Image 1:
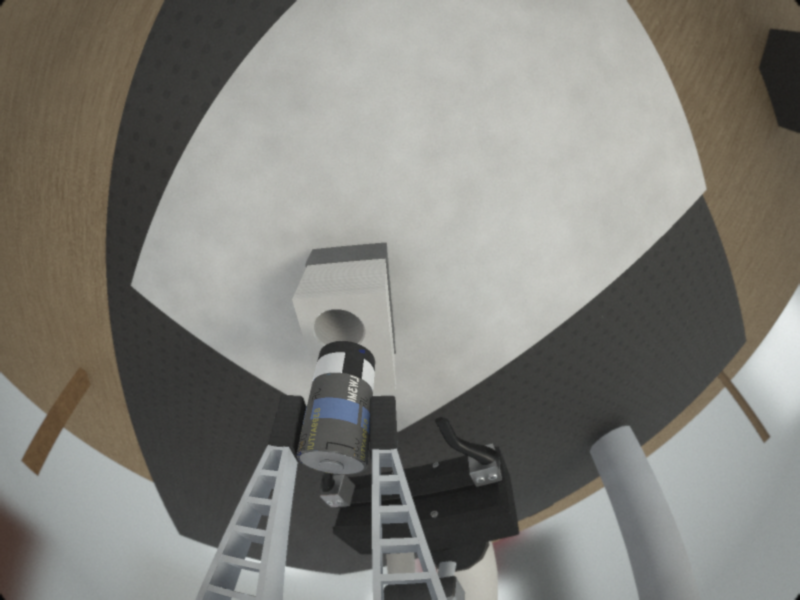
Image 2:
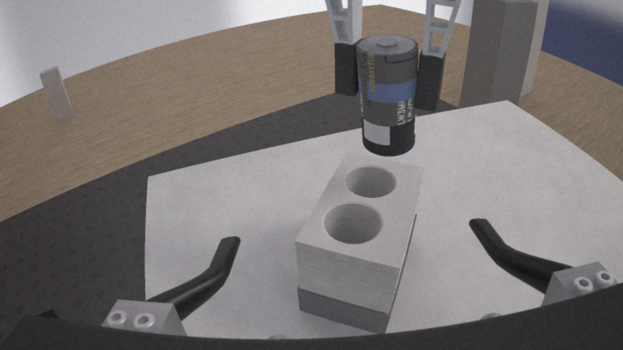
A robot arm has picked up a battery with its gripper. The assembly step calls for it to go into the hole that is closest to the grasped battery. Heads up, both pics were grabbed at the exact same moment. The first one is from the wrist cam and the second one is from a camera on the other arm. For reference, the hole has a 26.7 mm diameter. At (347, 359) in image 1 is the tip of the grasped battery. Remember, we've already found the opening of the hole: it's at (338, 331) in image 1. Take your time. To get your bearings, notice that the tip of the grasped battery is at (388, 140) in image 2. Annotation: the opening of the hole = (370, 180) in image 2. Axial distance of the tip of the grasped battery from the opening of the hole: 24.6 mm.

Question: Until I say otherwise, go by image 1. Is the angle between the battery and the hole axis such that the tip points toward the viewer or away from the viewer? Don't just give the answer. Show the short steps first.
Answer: Tip at (347, 359)
50 mm back along its center line: (331, 463)
If it were straight, that would be at (336, 458)
The difference has a component of 7.2 px away from the viewer
At about 1.2 px/mm, that's 7.2 / 1.2 = 6.0 mm
Its tail end leans asin(6.0 / 50) = 7° that way, so its tip points toward the viewer
So: Toward
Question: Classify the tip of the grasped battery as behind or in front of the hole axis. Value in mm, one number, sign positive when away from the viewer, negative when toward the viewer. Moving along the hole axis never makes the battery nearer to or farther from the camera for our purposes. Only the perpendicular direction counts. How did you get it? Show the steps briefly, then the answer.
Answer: Image 1: tip at (347, 359), hole at (338, 331)
Image 2: tip at (388, 140), hole at (370, 180)
Let g be the gap along the axis, d the offset away from image 1's camera, and s the offset to the right in image 1
s ≈ 6.1 mm
In image 1 it looks 12.1 mm out along the axis: 0.64 g + 0.77 d - 0.02 s = 12.1
In image 2 it looks 20.1 mm out along the axis: 0.79 g - 0.54 d - 0.29 s = 20.1
Solving: g = 24.6 mm, d = -4.6 mm
So: -4.6
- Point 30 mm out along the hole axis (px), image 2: (374, 130)
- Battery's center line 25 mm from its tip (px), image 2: (388, 95)
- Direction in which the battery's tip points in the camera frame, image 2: [0.14, 0.74, 0.66]
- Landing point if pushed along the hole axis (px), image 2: (384, 180)
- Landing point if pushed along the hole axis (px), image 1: (351, 326)
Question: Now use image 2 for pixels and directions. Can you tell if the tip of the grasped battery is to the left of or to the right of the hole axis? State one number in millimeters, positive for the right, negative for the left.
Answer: 7.5
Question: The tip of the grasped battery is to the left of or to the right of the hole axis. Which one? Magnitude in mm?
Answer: 7.5 mm right
